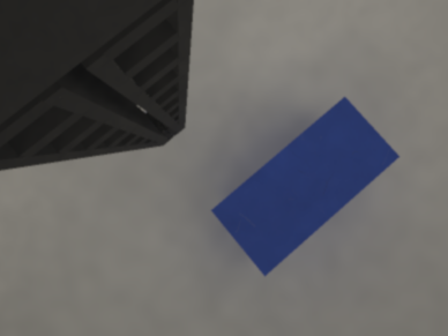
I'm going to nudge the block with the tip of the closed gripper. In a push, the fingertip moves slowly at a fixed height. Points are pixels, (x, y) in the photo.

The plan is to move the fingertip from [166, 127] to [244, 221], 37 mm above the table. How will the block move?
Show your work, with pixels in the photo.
In the photo, it goes mostly down.
The center of mass is at [299, 184]. Projected to the push's height, it's at [303, 183].
The push's line passes left of the center of mass.
Pushing down, left of the center of mass, turns it counterclockwise.
Answer: It slides, and turns counterclockwise by about 20° (seen from above).
